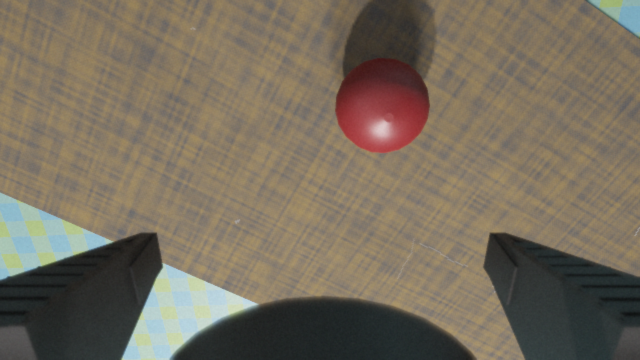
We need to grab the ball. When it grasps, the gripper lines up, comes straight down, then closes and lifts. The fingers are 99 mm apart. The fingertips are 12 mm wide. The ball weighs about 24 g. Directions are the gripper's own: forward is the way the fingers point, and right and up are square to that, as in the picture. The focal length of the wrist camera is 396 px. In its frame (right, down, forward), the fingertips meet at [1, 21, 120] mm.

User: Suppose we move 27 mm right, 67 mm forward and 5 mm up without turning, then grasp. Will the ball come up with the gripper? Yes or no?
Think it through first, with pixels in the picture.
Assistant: Open fingertips: [272, 158] and [490, 157]
Their height above the table: 31 mm
Way in: clear.
The fingers overlap it by 5 mm from their tips.
They meet a corner or a slope.
That's too steep for friction to hold.
Answer: No

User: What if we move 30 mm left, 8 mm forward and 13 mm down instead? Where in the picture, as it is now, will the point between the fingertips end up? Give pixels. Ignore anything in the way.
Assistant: [233, 270]

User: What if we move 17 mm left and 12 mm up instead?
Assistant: [263, 215]

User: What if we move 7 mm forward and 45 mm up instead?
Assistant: [322, 97]

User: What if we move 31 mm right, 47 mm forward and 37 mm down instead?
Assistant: [391, 262]

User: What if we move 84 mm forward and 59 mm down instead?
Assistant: [322, 257]

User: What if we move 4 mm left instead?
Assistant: [310, 250]

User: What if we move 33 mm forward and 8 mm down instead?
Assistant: [322, 221]

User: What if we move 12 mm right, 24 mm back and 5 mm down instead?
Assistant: [372, 318]
